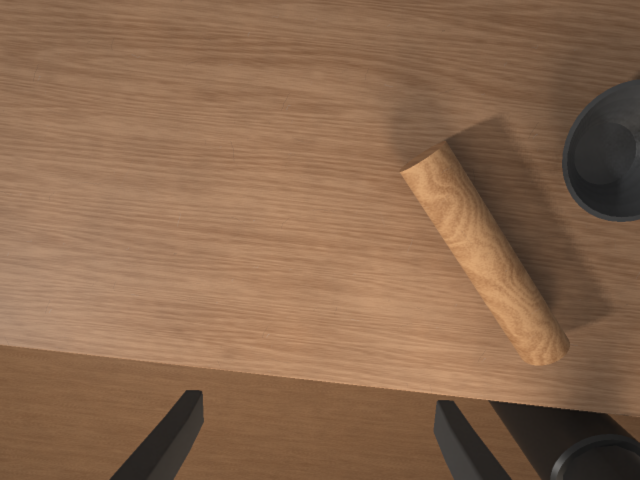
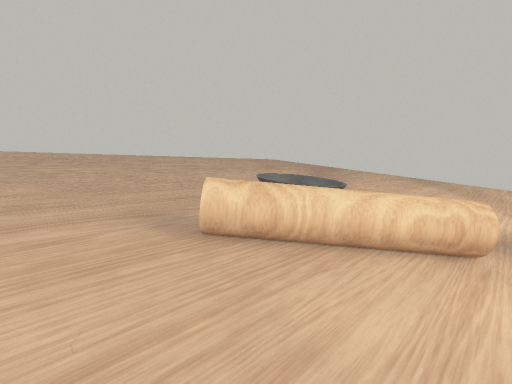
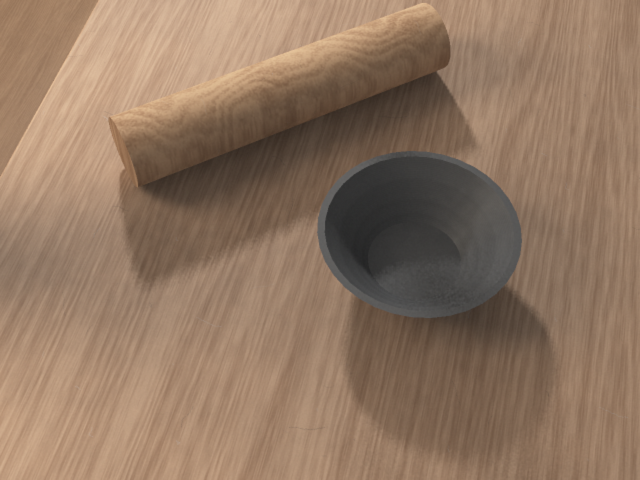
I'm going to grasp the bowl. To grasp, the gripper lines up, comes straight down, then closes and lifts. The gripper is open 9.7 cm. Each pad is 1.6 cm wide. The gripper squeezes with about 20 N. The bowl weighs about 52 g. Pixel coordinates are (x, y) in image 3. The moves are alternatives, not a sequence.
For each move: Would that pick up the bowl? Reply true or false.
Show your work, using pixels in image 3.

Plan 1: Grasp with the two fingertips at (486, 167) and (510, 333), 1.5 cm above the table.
Way in: clear.
The fingers overlap it by 1.4 cm from their tips.
They meet a corner or a slope.
That's too steep for friction to hold.
Answer: false

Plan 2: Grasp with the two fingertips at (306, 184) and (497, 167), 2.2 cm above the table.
Way in: clear.
The fingers overlap it by 0.8 cm from their tips.
They meet a corner or a slope.
That's too steep for friction to hold.
Answer: false
